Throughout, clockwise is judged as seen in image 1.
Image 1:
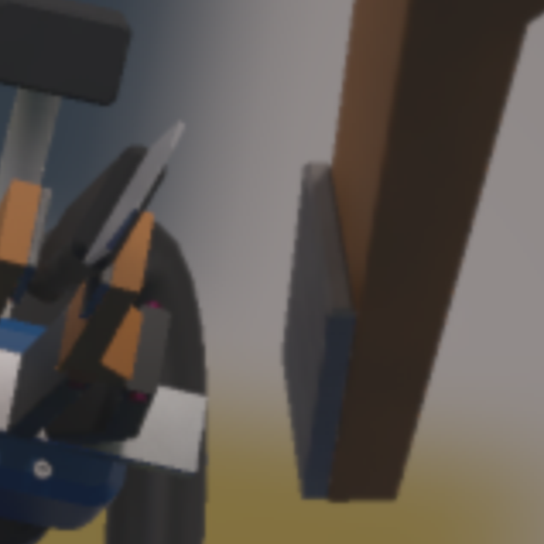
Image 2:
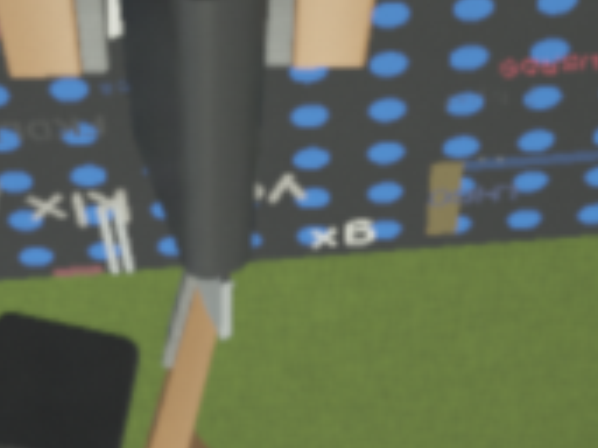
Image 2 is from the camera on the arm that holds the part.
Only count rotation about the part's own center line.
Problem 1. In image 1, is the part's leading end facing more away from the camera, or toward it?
toward

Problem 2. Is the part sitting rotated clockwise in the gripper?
yes

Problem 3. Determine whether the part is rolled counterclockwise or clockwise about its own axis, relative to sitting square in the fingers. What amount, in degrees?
18° clockwise
